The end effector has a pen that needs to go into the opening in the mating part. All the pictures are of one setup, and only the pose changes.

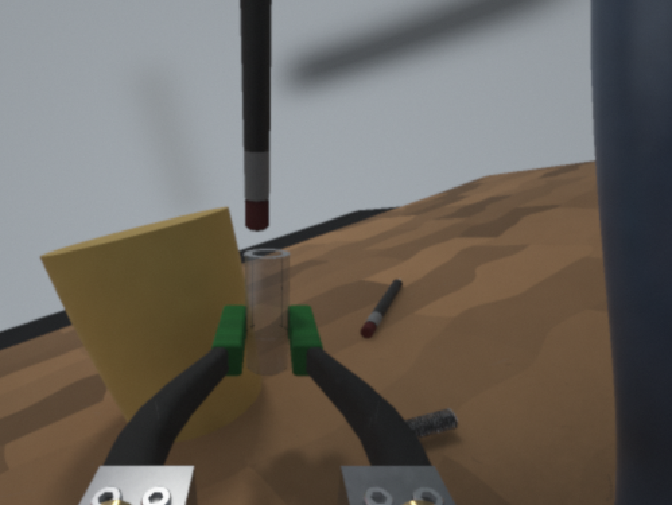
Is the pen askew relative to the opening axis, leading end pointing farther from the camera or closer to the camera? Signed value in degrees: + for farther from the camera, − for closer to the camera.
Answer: 12.2
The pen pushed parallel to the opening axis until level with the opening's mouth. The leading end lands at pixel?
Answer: [257, 256]

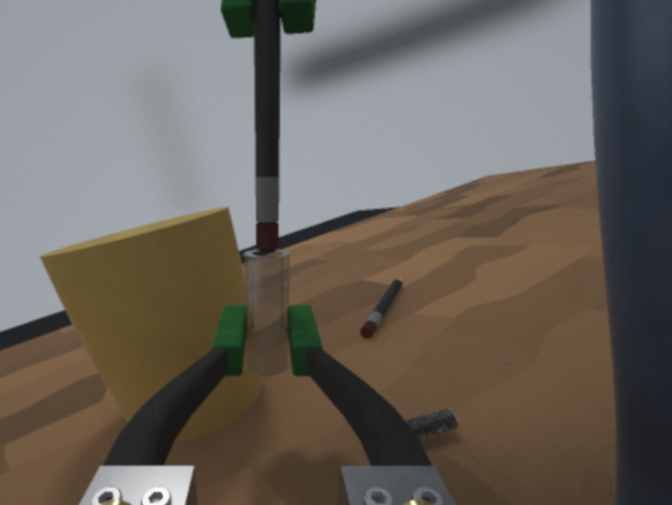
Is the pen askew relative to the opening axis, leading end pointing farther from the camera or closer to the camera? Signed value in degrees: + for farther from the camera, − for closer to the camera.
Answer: 0.0
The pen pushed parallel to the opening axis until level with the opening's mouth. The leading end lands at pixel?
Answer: [267, 253]

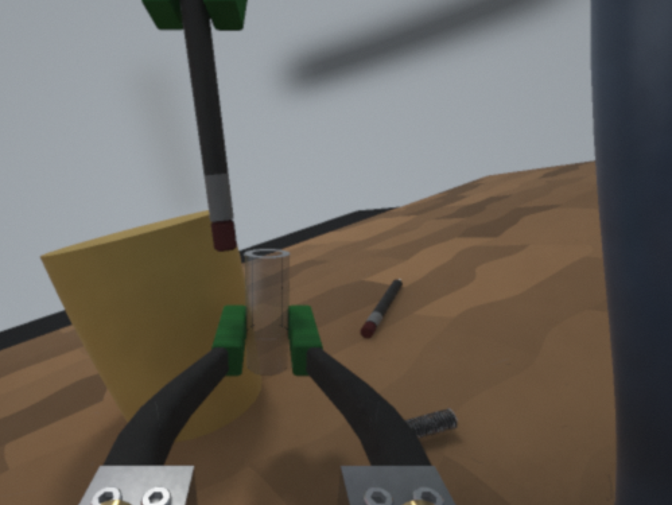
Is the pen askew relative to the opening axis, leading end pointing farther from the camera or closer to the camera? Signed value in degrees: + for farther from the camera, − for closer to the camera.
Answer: -1.9
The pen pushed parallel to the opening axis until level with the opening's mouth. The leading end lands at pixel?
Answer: [226, 255]

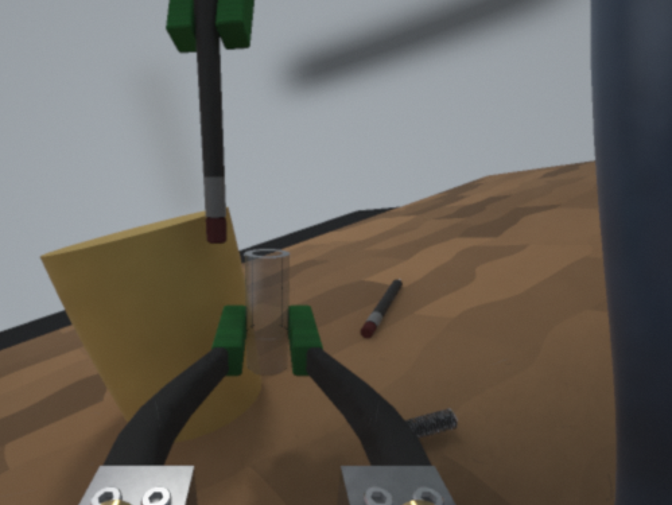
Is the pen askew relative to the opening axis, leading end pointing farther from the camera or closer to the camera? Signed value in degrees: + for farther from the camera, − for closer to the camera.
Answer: 0.0
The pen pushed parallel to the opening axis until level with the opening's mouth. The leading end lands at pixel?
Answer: [217, 245]

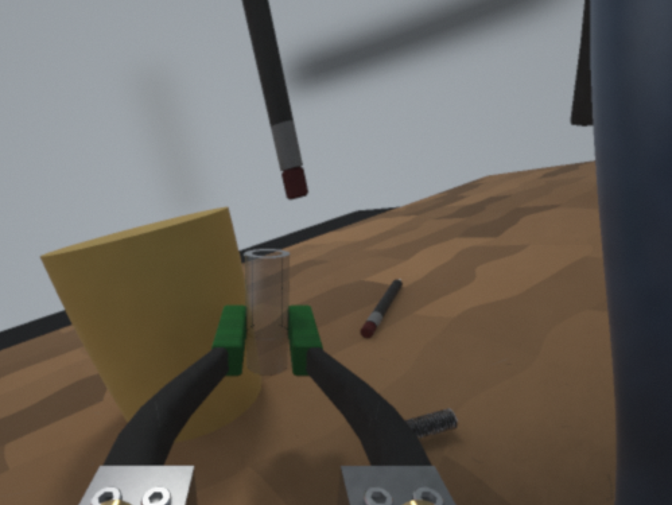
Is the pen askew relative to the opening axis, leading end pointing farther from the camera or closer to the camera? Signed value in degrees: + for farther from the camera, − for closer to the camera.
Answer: -2.0
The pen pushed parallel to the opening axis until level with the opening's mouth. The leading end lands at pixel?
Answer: [296, 250]
